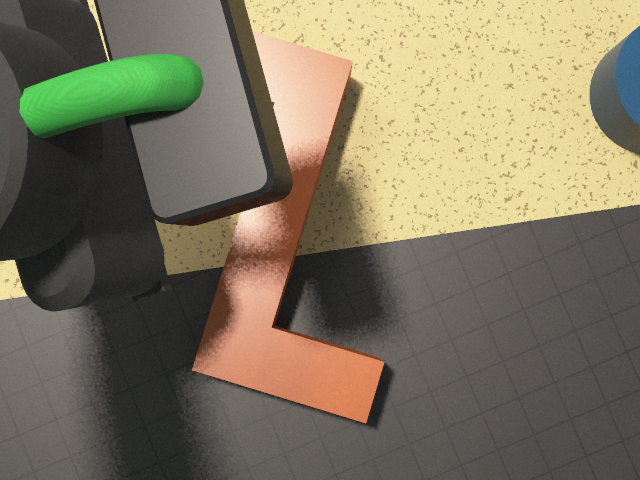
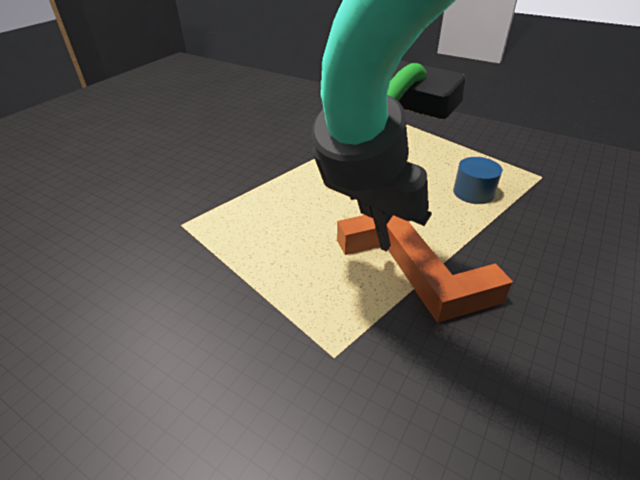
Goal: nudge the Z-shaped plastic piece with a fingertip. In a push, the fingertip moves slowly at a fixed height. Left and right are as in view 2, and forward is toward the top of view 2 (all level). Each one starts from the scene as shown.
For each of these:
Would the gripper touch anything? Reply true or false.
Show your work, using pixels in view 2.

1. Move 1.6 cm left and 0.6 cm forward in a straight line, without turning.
Path of the gripper's tip: (385, 247) to (370, 244)
Height above the table: 2.4 cm to 2.4 cm
Nothing is in the way.
Answer: false

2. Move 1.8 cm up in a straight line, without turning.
Path of the gripper's tip: (385, 247) to (387, 235)
Height above the table: 2.4 cm to 4.2 cm
Nothing is in the way.
Answer: false

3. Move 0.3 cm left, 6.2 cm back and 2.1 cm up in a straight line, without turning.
Path of the gripper's tip: (385, 247) to (392, 274)
Height above the table: 2.4 cm to 4.4 cm
Nothing is in the way.
Answer: false
